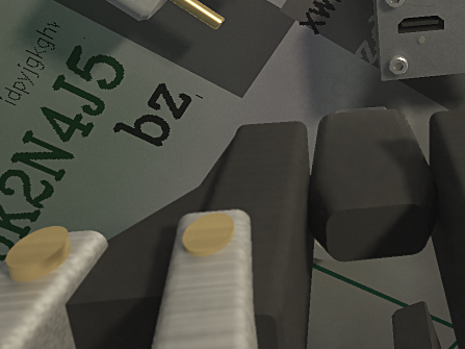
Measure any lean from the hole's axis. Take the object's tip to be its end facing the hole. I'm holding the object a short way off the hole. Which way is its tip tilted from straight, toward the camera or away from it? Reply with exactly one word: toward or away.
away
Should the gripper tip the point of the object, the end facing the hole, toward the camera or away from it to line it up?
Toward the camera
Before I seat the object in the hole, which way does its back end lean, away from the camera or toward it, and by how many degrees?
Toward the camera, by 17 degrees.
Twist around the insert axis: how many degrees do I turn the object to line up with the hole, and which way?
2°, counterclockwise
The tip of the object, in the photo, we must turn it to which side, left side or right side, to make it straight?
right
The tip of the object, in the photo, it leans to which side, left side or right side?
left
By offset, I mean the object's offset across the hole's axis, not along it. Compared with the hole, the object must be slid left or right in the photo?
Right
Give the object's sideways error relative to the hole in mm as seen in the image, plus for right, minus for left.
-20.7 mm
